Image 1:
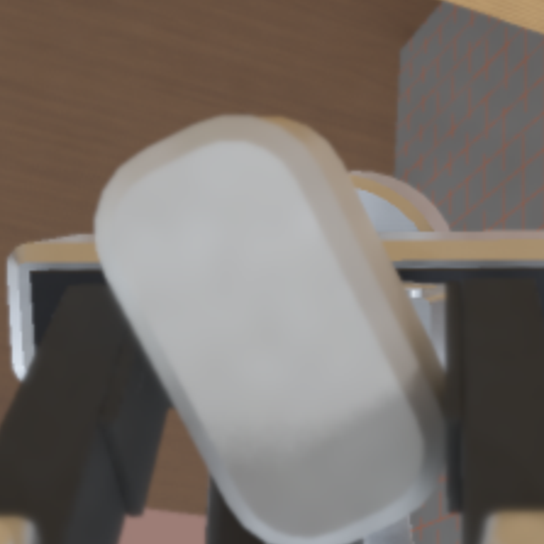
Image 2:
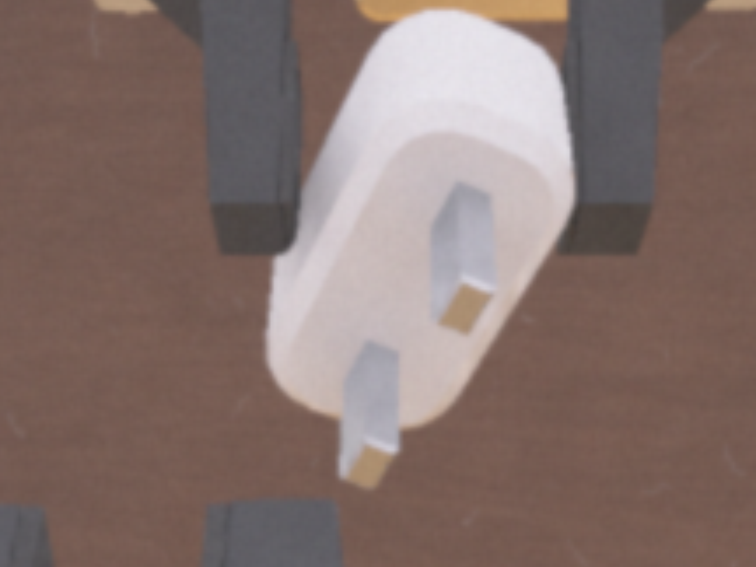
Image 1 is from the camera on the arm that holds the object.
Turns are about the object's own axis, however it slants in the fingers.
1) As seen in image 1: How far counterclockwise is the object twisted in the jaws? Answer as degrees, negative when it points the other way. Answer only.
25
